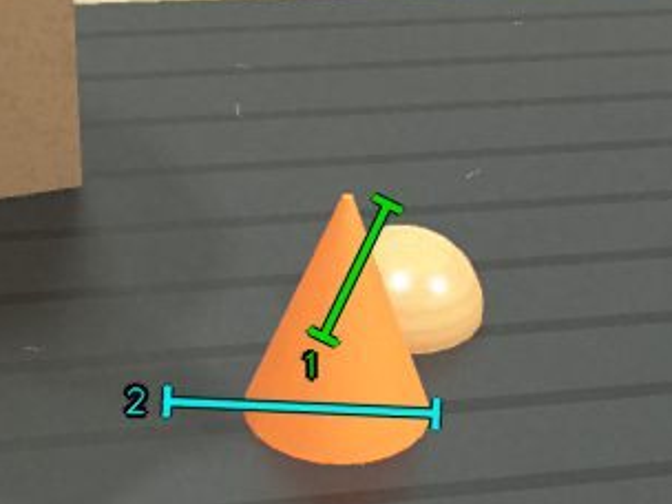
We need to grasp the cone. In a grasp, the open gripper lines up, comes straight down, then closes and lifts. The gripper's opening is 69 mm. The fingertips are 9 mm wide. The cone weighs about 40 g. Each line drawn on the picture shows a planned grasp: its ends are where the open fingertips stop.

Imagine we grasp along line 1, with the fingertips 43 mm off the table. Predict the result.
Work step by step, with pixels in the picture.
Open fingertips: [323, 336] and [387, 204]
Way in: clear.
The fingers overlap it by 22 mm from their tips.
Width at the pads: 17 mm
Once gripped, the pads press on it about 20° from head-on.
Weight: about 40 g
Center of mass: [339, 355], 3 mm horizontally from the middle of where it's gripped
The pads can hold that.
Answer: It's held firmly, and lifts cleanly.
